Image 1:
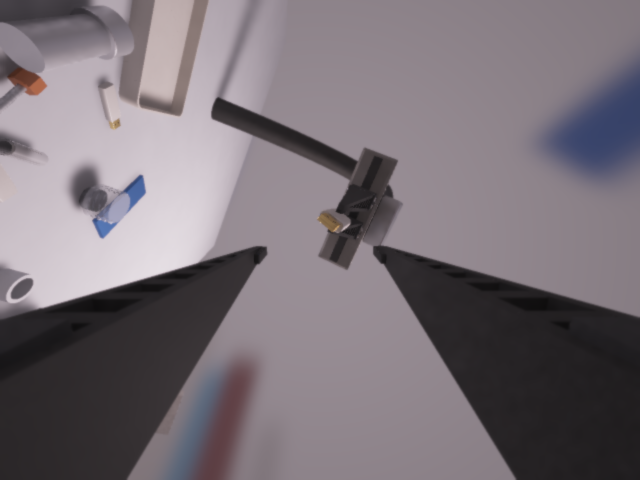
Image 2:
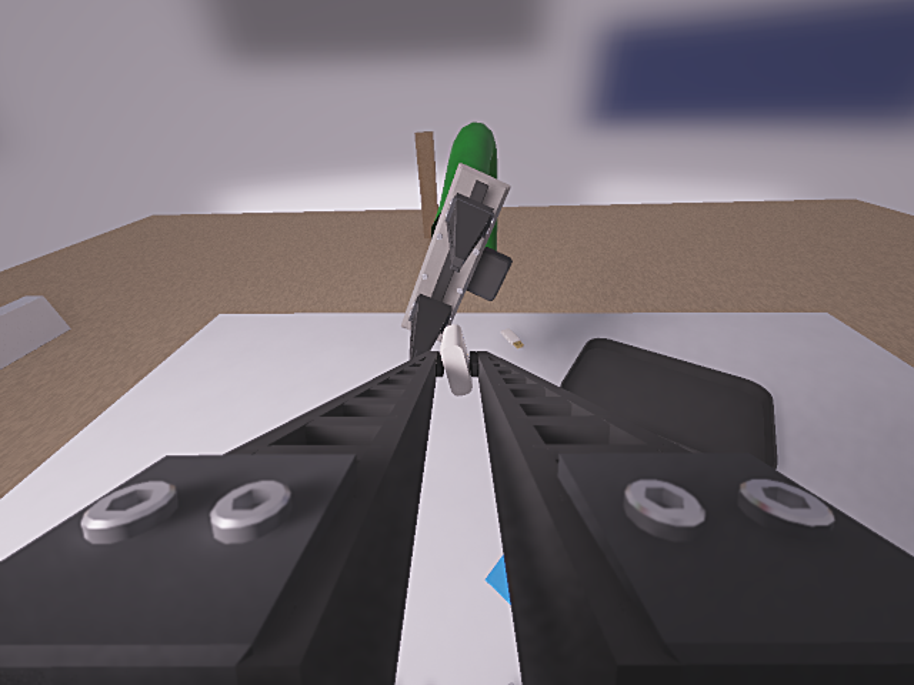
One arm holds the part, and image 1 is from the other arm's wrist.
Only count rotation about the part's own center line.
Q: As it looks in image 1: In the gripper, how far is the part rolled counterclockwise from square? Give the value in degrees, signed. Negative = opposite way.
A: -15.0
